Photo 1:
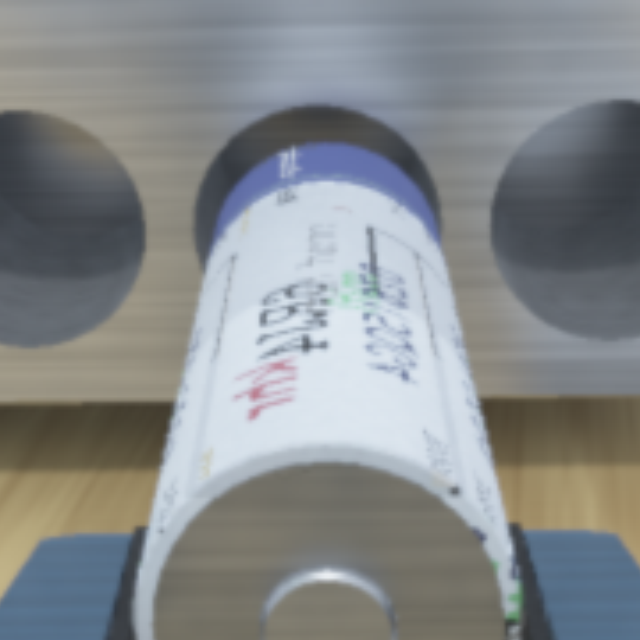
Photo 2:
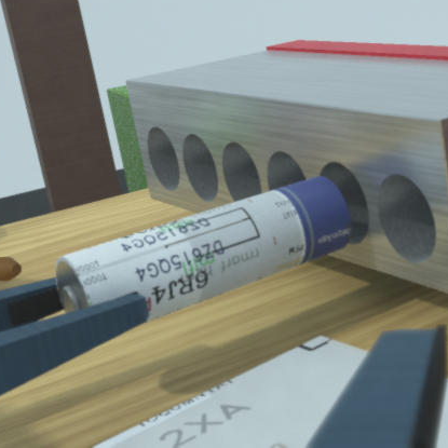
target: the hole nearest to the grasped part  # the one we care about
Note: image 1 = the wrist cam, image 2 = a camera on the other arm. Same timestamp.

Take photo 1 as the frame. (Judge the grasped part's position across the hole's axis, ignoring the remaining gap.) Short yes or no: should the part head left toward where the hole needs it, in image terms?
Yes
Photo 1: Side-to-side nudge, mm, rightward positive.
-1 mm
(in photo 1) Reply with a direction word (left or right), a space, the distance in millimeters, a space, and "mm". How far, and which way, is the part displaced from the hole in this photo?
right 1 mm
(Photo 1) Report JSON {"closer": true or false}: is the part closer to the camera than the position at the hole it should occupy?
{"closer": false}
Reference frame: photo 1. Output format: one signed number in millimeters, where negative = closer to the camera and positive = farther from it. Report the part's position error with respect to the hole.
1
